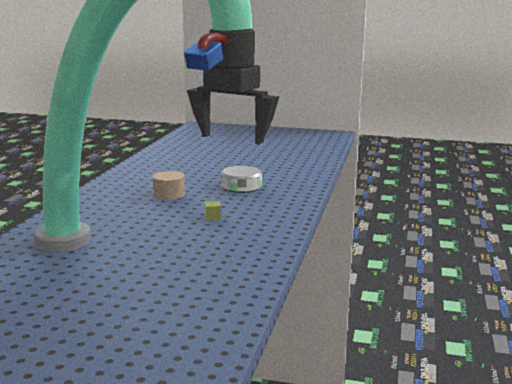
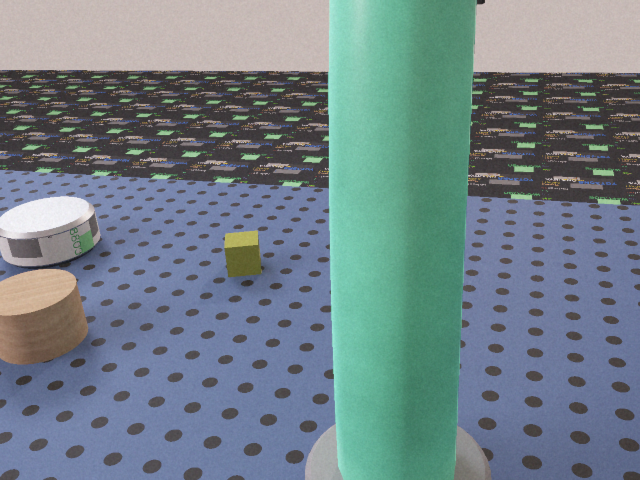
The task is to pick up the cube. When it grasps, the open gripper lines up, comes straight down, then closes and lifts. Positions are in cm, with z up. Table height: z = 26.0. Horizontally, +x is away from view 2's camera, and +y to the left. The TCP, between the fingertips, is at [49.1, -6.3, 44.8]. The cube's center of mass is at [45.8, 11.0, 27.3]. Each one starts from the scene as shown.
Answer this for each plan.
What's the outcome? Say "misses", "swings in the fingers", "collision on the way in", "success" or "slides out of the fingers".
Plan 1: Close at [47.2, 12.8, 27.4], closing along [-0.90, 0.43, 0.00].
slides out of the fingers
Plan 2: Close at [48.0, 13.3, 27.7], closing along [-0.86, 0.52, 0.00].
misses
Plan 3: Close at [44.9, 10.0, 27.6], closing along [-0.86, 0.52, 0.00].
slides out of the fingers
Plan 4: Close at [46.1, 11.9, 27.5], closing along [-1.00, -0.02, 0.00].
success
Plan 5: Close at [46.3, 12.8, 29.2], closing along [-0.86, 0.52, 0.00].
misses
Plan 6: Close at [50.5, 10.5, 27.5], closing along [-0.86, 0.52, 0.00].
collision on the way in
